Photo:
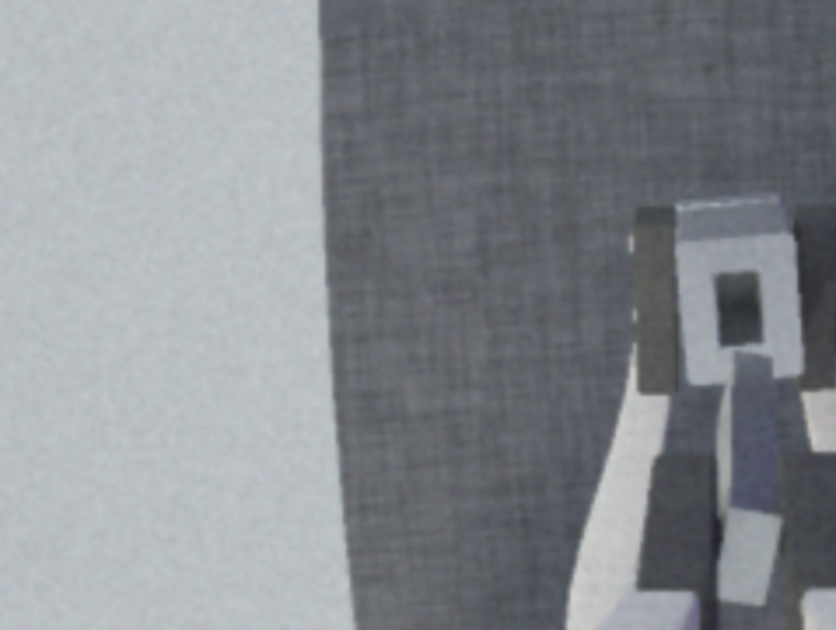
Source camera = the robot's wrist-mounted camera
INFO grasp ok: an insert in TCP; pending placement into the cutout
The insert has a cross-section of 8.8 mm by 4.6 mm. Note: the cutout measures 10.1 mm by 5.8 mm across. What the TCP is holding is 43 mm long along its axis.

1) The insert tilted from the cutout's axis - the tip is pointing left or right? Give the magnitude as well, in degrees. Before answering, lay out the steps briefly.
Tip at (745, 389)
30 mm back along its center line: (746, 497)
If it were straight, that would be at (761, 503)
The difference has a component of 14.4 px left
At about 10.55 px/mm, that's 14.4 / 10.55 = 1.4 mm
Its back end leans asin(1.4 / 30) = 3° that way, so its tip points right
=> right, 3°
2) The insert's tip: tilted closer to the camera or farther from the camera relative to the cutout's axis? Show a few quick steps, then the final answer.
Tip at (745, 389)
30 mm back along its center line: (746, 497)
If it were straight, that would be at (761, 503)
The difference has a component of 8.3 px closer to the camera
At about 9.54 px/mm, that's 8.3 / 9.54 = 0.9 mm
Its back end leans asin(0.9 / 30) = 2° that way, so its tip points farther from the camera
=> farther
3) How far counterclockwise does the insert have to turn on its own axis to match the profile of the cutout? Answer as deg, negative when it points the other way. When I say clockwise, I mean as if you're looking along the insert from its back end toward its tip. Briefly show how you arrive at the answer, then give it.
Across its tip, its midline runs from (725, 385) to (765, 392)
Matched to the cutout, that would run from (725, 390) to (765, 387)
So it's rolled about 16° clockwise
=> 16
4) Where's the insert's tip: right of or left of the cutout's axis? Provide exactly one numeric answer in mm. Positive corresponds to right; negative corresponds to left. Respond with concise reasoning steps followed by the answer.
Tip at (745, 389), cutout at (740, 310)
Gap along the axis ≈ 25.9 mm
Pushed straight in, it lands at (735, 316)
Its miss has a component of 5.9 px left
Scale that way ≈ 7.7 px/mm
Offset = 5.9 / 7.7 = 0.8 mm
=> -0.8
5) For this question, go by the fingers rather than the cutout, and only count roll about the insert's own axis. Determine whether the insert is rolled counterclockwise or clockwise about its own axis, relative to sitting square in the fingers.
clockwise
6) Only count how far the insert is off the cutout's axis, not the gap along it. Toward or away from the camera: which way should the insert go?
Toward the camera
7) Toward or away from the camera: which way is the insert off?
Away from the camera
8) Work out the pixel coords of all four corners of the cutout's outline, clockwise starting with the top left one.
(714, 275), (759, 271), (765, 344), (721, 348)
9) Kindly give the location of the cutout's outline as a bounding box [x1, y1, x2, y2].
[714, 271, 765, 348]
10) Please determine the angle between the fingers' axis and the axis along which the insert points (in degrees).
0°
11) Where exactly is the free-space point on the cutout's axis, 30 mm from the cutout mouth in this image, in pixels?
(752, 394)
